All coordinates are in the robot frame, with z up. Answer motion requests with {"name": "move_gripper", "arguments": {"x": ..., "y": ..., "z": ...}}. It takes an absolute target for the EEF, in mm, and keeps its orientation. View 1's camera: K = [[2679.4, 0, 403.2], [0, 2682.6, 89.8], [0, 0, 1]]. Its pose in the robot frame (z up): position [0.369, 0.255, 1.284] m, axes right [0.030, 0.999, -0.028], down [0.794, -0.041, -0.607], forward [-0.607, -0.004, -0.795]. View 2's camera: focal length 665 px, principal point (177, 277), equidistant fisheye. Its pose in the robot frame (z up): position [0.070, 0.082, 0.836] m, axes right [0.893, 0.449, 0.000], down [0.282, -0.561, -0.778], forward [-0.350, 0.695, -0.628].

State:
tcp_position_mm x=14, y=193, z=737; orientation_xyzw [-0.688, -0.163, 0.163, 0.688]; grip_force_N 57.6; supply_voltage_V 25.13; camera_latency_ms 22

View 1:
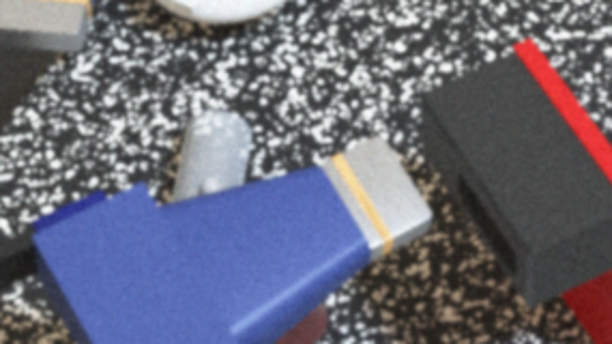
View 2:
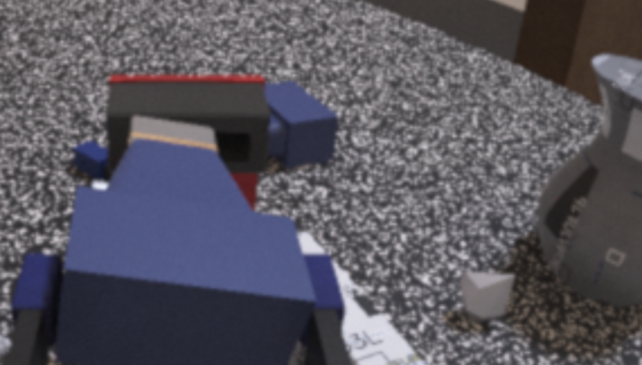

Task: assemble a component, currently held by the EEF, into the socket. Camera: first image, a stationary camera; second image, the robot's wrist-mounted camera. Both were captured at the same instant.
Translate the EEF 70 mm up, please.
{"name": "move_gripper", "arguments": {"x": 14, "y": 193, "z": 807}}
